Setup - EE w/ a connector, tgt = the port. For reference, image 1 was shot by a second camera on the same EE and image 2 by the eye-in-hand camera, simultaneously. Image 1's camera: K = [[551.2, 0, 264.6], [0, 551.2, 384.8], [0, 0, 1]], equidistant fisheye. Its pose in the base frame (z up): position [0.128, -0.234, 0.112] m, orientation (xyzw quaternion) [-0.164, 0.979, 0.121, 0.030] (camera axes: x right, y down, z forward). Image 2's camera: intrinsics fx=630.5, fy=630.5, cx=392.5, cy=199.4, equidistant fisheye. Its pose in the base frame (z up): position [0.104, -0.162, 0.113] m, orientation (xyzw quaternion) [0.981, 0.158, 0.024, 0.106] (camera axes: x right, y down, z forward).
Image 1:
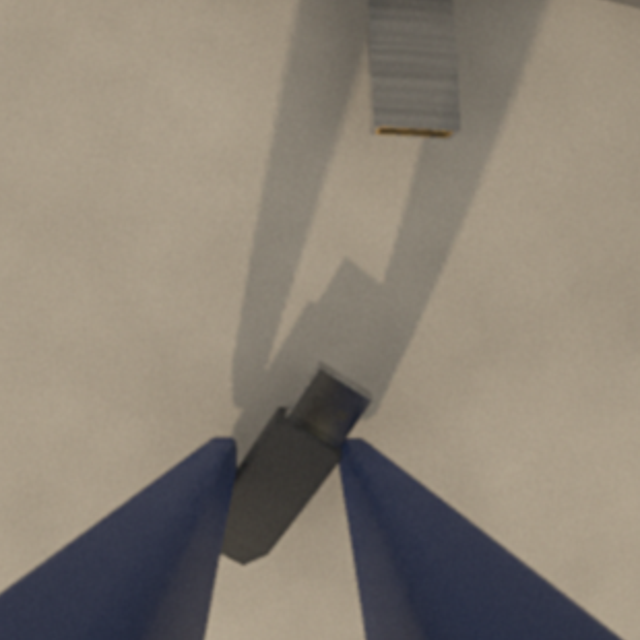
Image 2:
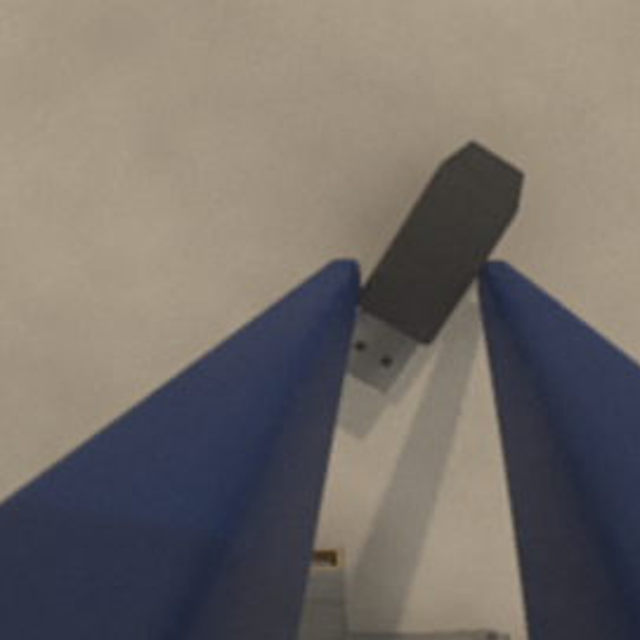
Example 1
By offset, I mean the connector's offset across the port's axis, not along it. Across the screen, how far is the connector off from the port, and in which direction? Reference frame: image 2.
12 mm to the right

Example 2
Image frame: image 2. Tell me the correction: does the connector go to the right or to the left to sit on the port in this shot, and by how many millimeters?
To the left, 12 millimeters

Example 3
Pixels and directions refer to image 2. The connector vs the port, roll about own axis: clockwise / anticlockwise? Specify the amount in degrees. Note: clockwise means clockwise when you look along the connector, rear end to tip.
Clockwise, 3°

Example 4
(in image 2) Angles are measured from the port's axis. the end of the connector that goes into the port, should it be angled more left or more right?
right
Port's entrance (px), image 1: (413, 132)
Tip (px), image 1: (346, 379)
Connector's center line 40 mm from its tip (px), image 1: (238, 531)
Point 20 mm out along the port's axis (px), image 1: (414, 241)
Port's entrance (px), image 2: (308, 558)
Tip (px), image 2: (357, 374)
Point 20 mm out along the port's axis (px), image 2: (300, 487)
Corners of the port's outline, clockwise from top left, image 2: (280, 548), (338, 550), (337, 567), (277, 564)
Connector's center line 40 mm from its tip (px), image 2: (480, 183)
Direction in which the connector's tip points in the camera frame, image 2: [-0.53, 0.84, 0.10]
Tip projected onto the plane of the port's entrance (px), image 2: (363, 556)
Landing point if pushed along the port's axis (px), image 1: (348, 131)
